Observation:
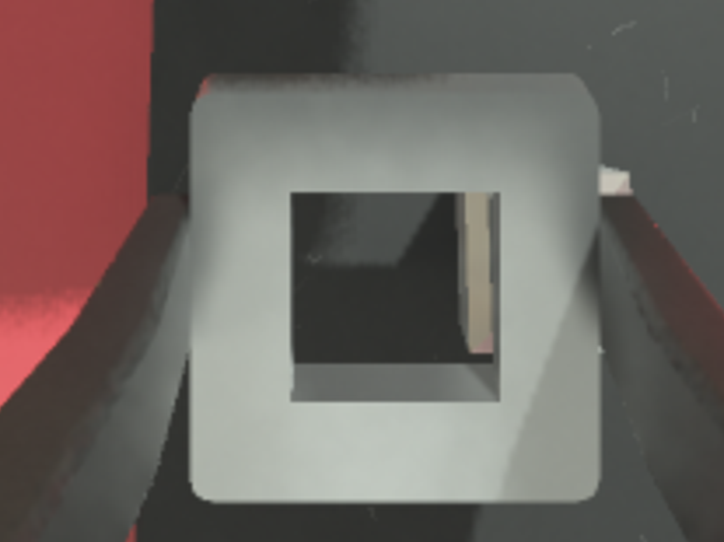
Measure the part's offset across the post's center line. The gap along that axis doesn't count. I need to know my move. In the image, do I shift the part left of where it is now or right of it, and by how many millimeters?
Right of it, 15 mm
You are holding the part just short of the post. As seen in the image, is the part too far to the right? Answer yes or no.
No
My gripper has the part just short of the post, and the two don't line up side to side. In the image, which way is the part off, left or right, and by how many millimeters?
Left, 15 mm
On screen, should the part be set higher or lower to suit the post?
lower
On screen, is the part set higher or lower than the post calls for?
higher
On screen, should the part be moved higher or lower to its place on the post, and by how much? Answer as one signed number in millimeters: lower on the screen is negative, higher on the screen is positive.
-1 mm
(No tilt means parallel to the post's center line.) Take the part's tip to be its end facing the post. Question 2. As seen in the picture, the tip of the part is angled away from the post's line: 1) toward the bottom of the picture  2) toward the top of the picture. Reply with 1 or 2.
2
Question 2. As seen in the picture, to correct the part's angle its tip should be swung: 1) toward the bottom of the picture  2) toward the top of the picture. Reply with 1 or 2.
1
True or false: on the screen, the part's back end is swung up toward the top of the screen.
False
